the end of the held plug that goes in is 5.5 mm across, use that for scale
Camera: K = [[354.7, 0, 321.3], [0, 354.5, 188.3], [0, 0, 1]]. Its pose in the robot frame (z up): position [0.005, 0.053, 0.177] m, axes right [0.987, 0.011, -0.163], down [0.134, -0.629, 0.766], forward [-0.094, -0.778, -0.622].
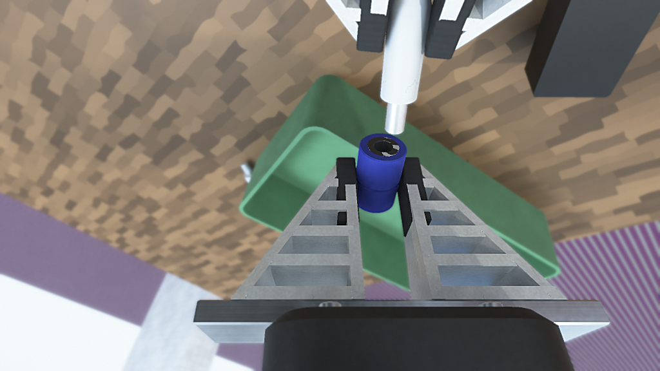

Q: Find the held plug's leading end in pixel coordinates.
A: (394, 131)

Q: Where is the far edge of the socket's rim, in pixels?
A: (384, 140)

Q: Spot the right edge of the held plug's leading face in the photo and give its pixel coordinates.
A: (400, 132)

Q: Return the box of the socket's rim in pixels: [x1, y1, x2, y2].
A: [373, 140, 393, 152]

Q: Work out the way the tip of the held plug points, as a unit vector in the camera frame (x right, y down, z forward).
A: [0.02, 0.77, 0.64]

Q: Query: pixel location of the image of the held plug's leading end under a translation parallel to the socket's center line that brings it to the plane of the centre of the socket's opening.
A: (389, 152)

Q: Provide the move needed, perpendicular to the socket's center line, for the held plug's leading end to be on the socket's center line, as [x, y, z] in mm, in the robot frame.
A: [-2.1, -0.3, -2.7]

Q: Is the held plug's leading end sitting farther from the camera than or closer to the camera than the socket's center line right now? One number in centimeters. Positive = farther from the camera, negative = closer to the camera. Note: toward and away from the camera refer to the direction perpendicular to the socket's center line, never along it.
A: -0.3

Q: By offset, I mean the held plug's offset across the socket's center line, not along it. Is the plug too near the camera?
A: Yes

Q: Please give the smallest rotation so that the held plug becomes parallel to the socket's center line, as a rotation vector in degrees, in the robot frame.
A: [4, 0, -4]

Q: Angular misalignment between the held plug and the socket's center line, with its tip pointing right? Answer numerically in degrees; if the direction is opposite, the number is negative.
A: 4

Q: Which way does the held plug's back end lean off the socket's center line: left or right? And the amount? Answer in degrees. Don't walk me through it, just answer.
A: 4° left

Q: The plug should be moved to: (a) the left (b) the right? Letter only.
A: a

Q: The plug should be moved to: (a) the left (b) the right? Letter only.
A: a

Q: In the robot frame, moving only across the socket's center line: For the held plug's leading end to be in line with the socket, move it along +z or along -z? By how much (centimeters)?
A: 0.3 cm -z

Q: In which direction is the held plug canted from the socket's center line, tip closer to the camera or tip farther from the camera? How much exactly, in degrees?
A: 3° closer

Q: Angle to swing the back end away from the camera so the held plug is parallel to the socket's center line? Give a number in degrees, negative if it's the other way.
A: -3

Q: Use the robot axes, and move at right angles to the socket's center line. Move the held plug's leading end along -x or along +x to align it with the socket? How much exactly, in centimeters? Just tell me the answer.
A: 0.2 cm -x

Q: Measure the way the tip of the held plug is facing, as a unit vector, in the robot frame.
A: [0.06, -0.98, 0.19]
